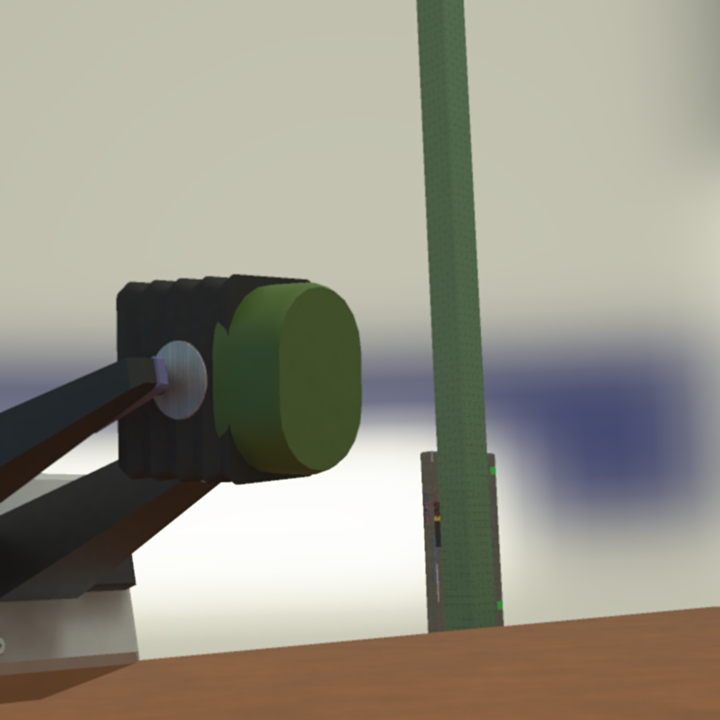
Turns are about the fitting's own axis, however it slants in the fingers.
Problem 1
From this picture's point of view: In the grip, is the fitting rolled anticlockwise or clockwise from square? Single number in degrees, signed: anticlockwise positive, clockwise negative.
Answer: +5.0

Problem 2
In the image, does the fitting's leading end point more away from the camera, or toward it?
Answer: Toward
